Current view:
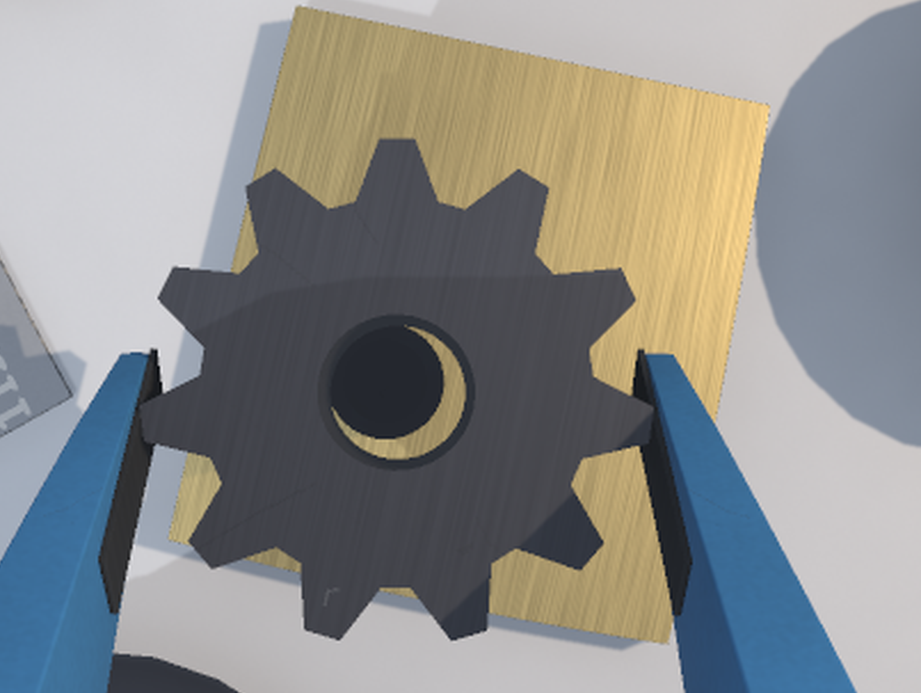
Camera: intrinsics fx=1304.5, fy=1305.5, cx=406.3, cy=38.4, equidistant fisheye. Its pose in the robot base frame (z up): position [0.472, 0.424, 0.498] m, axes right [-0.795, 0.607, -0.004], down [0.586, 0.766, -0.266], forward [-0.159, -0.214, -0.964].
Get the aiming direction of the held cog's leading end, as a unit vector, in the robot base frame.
[0.00, 0.00, -1.00]
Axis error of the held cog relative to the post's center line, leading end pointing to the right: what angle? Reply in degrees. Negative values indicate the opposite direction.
0
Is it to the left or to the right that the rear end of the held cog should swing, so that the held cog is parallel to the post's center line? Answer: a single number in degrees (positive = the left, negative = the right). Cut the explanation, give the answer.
0
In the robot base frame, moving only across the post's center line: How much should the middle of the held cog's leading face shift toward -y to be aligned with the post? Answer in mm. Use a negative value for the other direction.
1.9
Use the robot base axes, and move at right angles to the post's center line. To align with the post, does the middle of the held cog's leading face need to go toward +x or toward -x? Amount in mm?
+x, 0.4 mm
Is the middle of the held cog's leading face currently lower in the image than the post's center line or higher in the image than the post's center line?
lower
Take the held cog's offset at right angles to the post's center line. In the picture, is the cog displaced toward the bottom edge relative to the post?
Yes
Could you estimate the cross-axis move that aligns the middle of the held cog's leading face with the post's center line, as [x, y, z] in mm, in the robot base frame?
[0.4, -1.9, 0.0]
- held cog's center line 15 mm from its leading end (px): (396, 392)
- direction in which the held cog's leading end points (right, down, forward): [0.00, 0.27, 0.96]
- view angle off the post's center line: 1°
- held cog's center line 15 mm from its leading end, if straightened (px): (396, 392)
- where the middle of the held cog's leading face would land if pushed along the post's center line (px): (398, 392)
